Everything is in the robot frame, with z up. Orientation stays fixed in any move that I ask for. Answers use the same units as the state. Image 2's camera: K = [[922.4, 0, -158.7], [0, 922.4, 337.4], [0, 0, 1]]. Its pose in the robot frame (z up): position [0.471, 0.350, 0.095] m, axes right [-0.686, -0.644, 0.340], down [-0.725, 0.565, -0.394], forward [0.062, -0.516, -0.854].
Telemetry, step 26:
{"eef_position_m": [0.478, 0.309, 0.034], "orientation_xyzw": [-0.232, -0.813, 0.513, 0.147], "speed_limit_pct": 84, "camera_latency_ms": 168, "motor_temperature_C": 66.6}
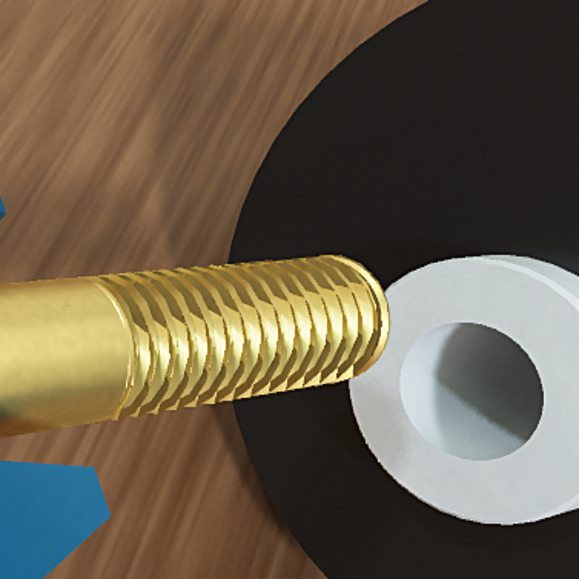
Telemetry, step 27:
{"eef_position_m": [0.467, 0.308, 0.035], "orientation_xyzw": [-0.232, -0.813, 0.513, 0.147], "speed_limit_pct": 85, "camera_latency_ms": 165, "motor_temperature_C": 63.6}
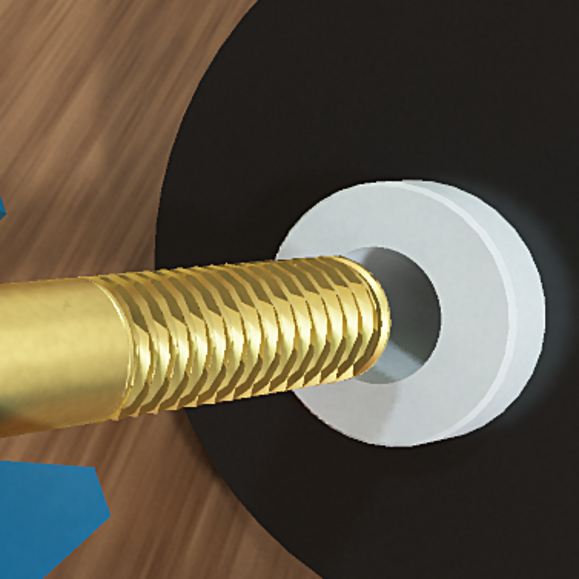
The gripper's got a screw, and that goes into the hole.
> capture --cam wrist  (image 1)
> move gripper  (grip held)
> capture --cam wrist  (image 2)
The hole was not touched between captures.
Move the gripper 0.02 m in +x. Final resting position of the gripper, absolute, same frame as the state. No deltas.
[0.487, 0.308, 0.035]
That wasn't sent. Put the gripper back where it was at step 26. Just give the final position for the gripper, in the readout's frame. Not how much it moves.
[0.478, 0.309, 0.034]
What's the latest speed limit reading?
85%
